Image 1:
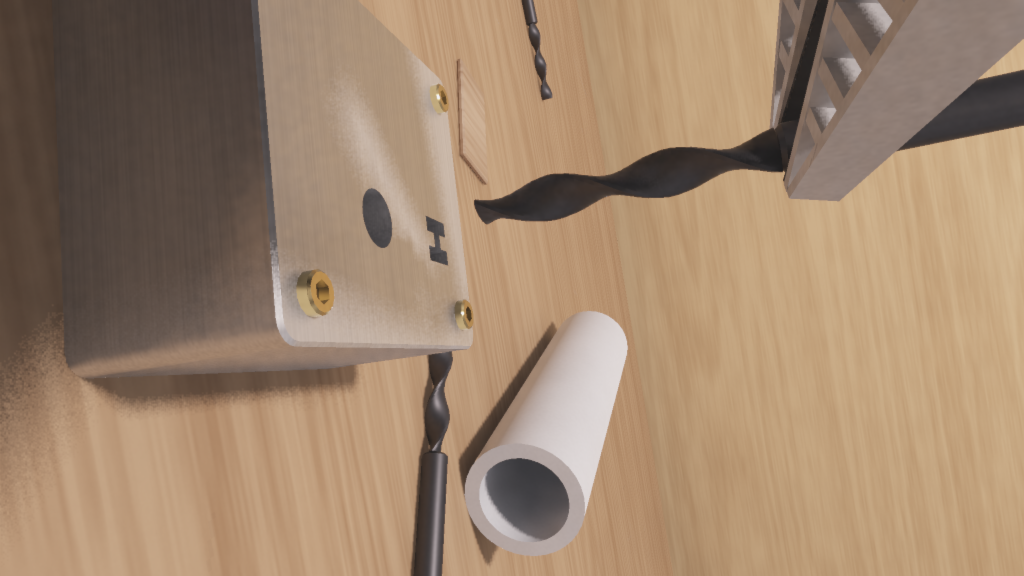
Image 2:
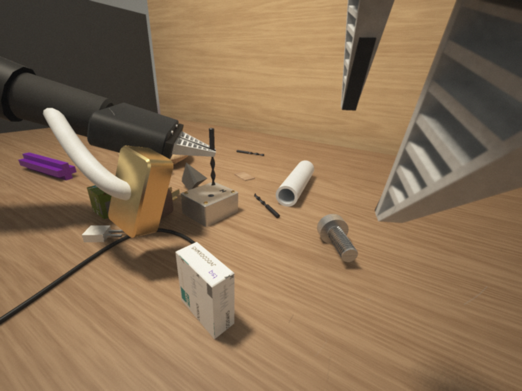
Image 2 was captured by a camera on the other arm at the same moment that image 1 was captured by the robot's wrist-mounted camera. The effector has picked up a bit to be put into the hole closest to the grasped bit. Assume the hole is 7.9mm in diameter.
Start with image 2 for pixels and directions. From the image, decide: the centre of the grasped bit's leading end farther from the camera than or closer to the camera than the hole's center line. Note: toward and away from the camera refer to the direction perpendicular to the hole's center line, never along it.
farther
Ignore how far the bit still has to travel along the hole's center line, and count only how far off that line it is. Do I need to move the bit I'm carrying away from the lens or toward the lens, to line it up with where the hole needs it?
I need to move it toward the lens.
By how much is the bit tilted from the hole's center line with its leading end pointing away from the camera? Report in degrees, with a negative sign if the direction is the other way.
-1
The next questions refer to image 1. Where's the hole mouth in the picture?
(377, 218)
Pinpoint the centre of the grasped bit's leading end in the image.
(481, 212)
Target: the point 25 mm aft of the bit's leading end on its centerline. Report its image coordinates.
(677, 170)
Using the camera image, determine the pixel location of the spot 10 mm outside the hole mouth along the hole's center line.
(448, 203)
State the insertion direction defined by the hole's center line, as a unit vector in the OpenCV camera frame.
[-0.95, 0.16, 0.28]
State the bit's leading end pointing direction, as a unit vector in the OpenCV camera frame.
[-0.95, 0.17, 0.27]
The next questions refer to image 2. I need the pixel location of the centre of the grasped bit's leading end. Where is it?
(213, 185)
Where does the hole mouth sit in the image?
(210, 195)
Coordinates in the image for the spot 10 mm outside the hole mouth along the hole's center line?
(210, 188)
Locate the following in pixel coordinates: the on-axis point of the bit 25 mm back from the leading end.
(212, 164)
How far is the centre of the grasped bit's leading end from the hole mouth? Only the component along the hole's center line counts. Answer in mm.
13.1 mm
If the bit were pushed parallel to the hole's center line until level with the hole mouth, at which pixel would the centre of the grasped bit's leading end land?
(213, 195)
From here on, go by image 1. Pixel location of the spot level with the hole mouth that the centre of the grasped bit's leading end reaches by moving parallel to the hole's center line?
(390, 230)
